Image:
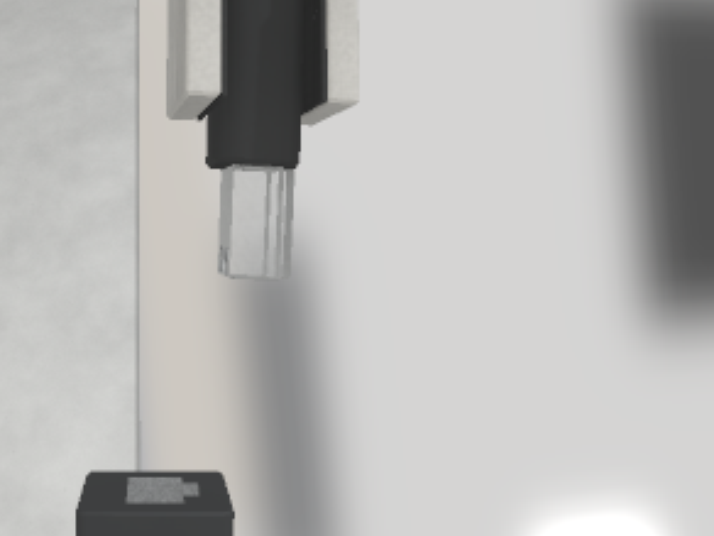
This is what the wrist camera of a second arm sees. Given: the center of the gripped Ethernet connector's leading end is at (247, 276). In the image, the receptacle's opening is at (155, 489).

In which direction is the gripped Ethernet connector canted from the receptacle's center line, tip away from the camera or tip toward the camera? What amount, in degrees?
Away, 1 degree
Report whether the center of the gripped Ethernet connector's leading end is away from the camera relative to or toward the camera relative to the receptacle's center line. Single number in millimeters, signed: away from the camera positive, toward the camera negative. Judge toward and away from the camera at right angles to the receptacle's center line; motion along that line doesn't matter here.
8
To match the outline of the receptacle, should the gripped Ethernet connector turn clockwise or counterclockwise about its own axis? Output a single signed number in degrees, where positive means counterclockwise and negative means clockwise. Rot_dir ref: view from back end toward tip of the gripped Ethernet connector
-4
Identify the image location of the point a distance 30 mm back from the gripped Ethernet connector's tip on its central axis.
(254, 60)
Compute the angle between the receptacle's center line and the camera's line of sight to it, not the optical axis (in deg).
74 degrees
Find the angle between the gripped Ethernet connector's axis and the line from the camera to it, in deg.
87 degrees
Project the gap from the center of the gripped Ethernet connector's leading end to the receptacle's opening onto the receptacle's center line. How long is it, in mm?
28 mm
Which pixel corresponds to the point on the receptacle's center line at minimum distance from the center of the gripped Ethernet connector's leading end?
(155, 278)
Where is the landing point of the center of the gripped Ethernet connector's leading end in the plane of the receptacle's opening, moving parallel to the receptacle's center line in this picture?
(243, 474)
